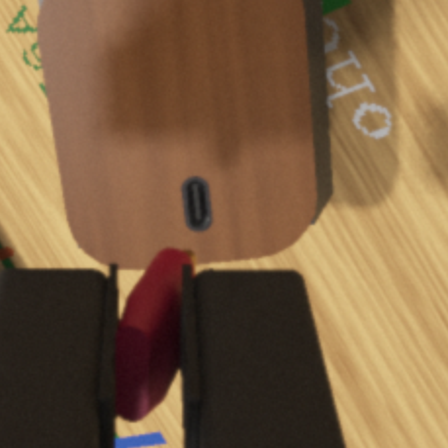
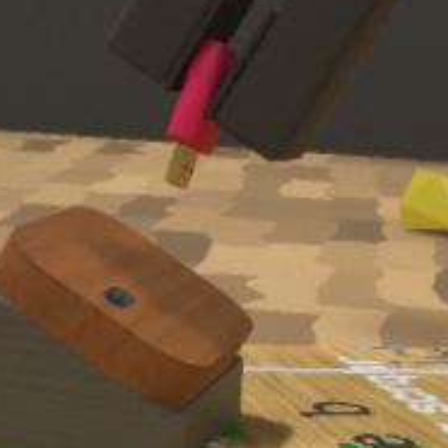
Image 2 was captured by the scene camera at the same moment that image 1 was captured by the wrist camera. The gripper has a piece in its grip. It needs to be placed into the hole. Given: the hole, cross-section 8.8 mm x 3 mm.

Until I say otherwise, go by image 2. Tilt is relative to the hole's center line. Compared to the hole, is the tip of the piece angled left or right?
Right.
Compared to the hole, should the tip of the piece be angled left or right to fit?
Left.
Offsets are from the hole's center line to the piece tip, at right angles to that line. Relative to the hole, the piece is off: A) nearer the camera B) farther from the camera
B
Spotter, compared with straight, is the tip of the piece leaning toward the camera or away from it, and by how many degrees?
Toward the camera, 16°
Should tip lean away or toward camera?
away
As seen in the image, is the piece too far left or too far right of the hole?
Too far left
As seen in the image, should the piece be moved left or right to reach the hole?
Right
